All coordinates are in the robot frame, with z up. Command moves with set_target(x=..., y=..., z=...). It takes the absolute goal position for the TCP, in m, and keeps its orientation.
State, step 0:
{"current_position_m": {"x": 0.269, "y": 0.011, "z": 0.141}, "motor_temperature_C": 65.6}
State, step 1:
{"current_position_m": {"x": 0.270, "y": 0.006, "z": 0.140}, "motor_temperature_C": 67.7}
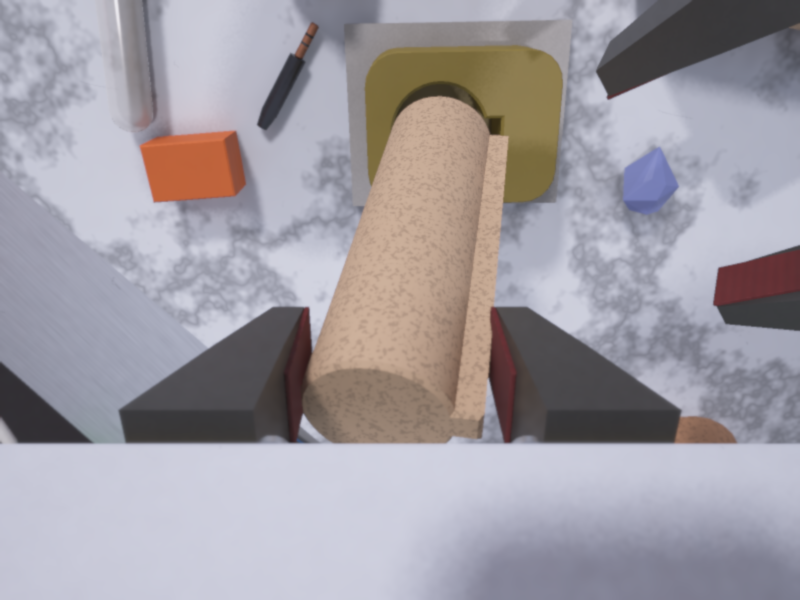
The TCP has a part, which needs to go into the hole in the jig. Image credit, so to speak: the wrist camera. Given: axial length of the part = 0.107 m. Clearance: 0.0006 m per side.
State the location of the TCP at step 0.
{"x": 0.269, "y": 0.011, "z": 0.141}
